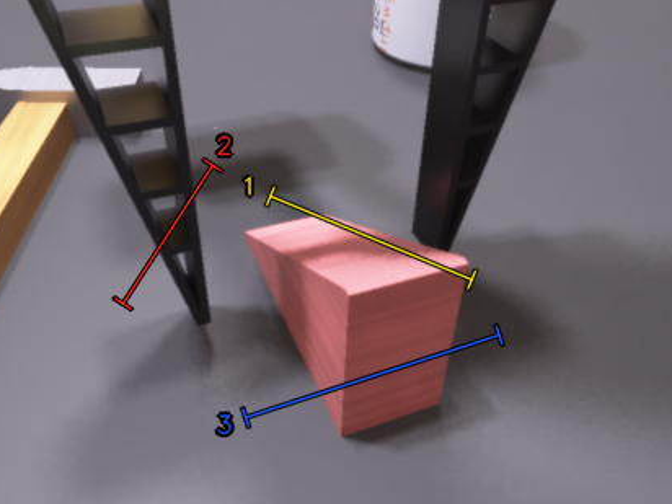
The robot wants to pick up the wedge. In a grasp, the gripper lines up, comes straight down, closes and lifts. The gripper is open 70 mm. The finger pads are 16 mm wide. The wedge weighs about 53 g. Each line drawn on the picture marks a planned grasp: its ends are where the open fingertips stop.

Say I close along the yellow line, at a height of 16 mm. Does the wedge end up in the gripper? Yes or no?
No
